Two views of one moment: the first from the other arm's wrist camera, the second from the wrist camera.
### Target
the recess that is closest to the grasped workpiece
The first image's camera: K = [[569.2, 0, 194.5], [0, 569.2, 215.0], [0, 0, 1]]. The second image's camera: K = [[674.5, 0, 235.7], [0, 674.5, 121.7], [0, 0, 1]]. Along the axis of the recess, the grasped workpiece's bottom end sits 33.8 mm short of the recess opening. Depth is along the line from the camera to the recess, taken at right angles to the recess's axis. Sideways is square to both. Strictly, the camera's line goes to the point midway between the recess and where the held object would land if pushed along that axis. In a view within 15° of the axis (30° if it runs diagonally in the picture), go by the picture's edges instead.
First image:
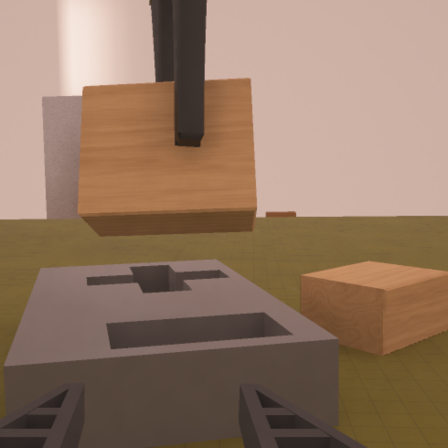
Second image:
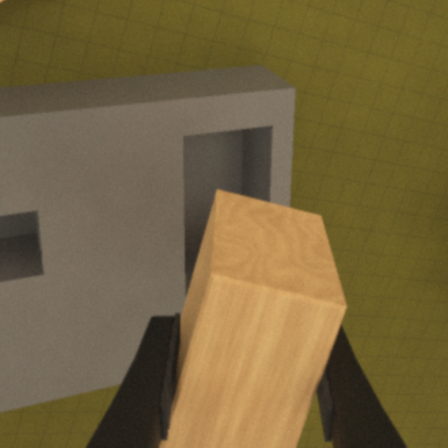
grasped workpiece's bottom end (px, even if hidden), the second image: (241,292)
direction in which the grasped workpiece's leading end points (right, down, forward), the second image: [0.00, -0.28, 0.96]
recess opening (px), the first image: (195,328)
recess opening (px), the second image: (227,213)
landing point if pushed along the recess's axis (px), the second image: (204,233)
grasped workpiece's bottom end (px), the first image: (171,224)
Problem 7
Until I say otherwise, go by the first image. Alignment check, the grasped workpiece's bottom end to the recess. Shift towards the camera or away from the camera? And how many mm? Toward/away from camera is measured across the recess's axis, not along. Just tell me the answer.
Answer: 6.8 mm towards
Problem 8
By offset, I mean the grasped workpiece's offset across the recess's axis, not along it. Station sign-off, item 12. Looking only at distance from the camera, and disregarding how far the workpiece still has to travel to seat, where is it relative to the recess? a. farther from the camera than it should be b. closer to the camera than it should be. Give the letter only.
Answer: a
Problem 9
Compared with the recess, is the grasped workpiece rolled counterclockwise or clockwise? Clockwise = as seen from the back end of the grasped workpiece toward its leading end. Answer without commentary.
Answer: clockwise
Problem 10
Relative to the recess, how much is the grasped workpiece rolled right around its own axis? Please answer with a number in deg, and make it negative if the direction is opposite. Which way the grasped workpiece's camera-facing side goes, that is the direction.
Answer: -15
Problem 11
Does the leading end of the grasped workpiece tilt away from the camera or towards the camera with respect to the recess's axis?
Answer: towards
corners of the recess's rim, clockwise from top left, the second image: (183,136), (272,125), (267,280), (185,296)
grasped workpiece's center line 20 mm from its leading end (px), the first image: (171,168)
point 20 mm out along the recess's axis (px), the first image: (194,268)
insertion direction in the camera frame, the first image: [0.02, 1.00, 0.08]
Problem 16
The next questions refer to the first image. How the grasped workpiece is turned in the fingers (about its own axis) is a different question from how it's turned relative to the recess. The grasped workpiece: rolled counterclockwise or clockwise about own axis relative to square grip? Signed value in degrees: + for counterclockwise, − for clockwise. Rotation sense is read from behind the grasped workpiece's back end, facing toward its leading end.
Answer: -15
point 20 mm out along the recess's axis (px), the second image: (250,243)
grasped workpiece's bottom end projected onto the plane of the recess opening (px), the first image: (173,323)
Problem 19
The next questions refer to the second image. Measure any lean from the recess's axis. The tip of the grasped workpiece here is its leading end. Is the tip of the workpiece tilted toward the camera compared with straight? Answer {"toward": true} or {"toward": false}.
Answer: {"toward": false}
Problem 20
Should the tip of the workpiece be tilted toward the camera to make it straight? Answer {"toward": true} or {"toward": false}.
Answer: {"toward": true}
